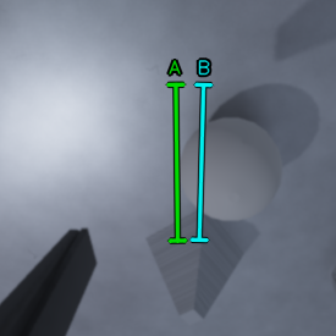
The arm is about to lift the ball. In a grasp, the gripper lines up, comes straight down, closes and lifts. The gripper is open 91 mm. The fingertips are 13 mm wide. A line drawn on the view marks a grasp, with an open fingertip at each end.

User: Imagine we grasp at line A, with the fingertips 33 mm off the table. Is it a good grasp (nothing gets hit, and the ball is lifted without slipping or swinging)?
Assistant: No
